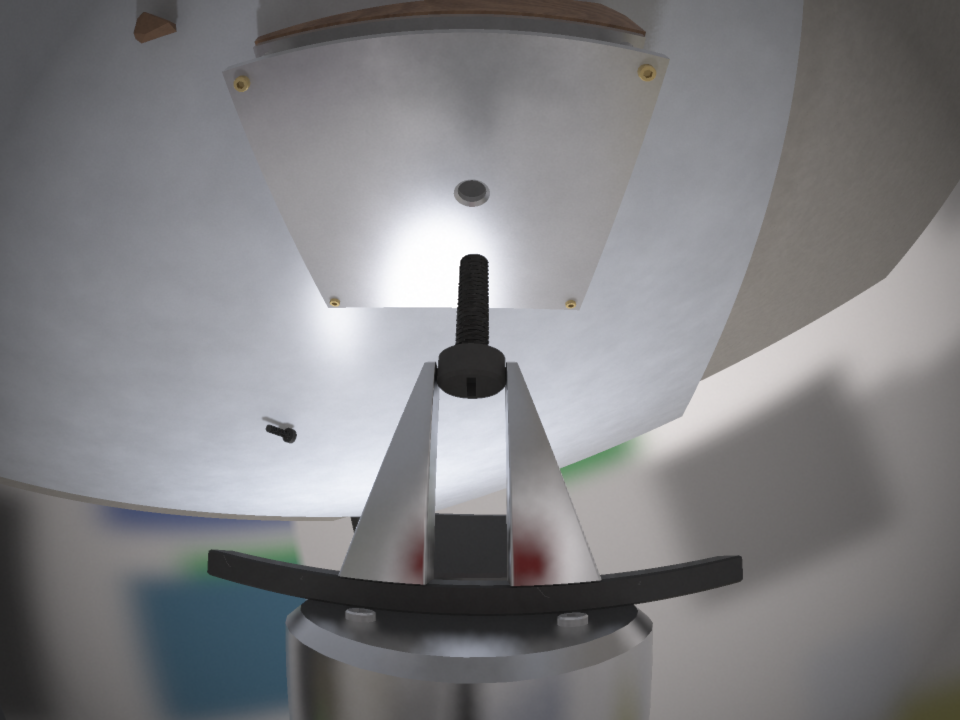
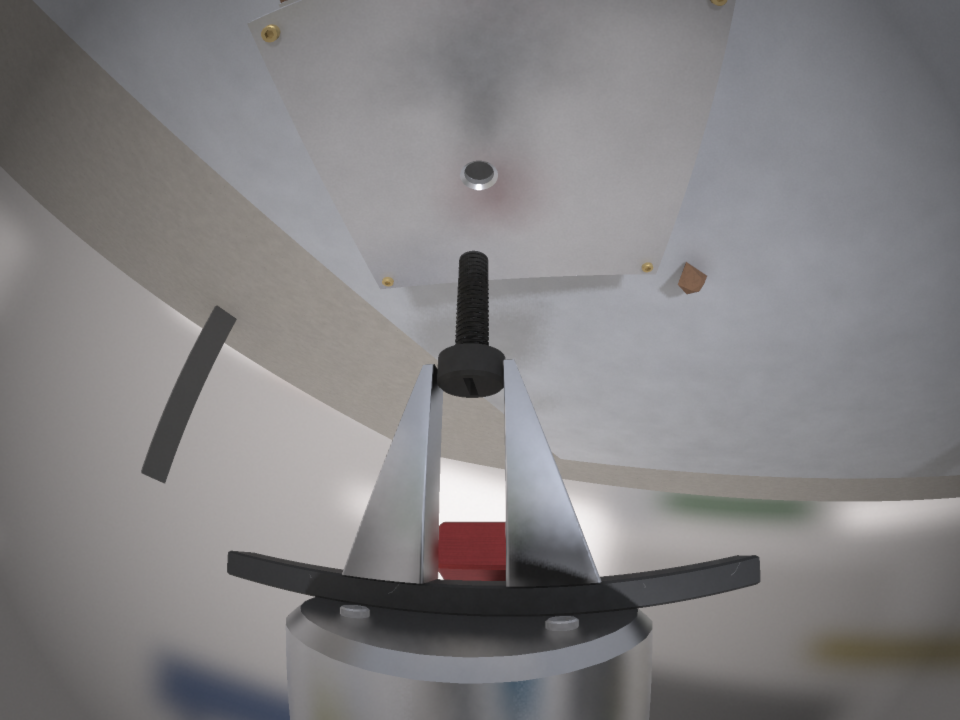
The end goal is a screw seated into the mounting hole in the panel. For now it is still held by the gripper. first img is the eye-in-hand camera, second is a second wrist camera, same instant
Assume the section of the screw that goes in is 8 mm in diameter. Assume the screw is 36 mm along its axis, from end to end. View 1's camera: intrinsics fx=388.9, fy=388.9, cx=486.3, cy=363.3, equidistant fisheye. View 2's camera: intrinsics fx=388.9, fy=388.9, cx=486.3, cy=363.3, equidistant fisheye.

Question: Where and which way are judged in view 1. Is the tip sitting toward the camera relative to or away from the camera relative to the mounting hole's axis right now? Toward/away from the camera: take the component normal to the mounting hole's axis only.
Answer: Toward
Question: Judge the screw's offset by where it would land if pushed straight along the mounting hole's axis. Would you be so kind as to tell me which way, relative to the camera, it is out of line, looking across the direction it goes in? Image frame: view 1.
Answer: Toward the camera
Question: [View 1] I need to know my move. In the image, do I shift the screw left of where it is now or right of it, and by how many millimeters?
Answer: Left of it, 1.3 mm
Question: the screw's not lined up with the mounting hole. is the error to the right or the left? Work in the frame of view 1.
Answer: to the right
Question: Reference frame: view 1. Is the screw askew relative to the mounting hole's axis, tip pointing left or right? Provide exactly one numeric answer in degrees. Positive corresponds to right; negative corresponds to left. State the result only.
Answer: 0
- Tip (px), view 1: (474, 262)
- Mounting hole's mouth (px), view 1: (471, 193)
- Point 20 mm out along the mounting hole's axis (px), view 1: (470, 235)
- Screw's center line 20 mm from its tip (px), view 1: (472, 325)
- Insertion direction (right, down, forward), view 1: [0.00, -0.90, 0.44]
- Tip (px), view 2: (473, 259)
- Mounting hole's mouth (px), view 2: (479, 175)
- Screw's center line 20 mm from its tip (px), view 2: (472, 324)
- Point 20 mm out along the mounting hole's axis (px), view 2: (478, 217)
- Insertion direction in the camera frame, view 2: [0.00, -0.90, 0.43]
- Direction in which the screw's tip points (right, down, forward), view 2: [0.00, -0.90, 0.43]
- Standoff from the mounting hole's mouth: 33.2 mm
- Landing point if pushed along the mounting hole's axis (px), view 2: (475, 183)
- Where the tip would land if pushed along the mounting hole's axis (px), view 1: (476, 186)
